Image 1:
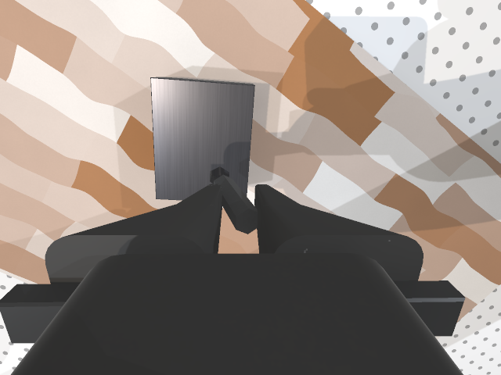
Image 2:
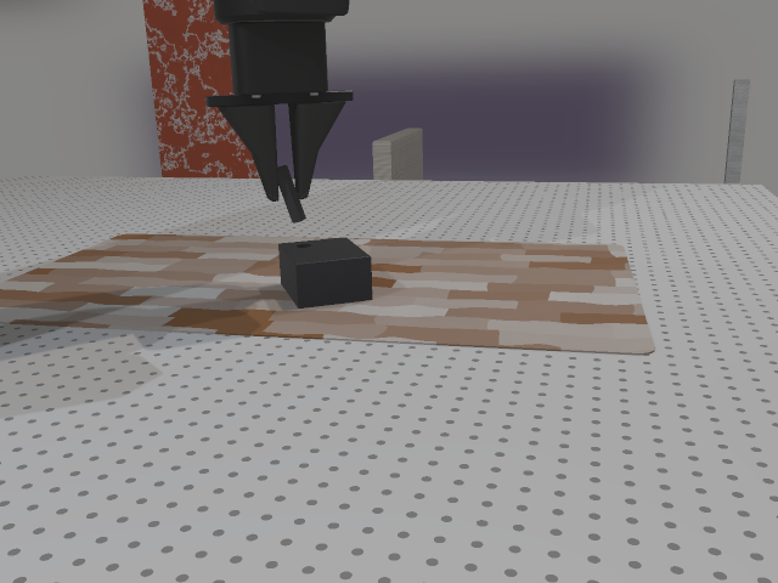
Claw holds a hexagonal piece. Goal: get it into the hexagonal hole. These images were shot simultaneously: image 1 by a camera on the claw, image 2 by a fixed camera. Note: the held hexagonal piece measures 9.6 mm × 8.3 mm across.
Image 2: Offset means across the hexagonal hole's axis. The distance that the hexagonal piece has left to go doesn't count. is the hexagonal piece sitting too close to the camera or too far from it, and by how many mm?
too close to the camera, 2.6 mm
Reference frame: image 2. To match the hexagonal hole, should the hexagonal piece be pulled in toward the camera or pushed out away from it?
Pushed out
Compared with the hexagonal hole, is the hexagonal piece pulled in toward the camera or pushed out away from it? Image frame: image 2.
Pulled in
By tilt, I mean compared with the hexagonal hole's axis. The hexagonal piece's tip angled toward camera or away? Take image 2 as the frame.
away
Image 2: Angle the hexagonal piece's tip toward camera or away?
toward
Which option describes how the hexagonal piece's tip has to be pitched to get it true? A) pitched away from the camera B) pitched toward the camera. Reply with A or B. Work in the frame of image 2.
B
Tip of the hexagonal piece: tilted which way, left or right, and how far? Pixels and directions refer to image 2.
16° to the right
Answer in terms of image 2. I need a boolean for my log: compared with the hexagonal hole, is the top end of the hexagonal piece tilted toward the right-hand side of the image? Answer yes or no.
no
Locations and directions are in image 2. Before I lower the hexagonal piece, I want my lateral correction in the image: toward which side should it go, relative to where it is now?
The right.
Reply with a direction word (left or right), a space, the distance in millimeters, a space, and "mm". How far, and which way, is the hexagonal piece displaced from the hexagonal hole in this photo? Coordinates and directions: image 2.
left 2.0 mm
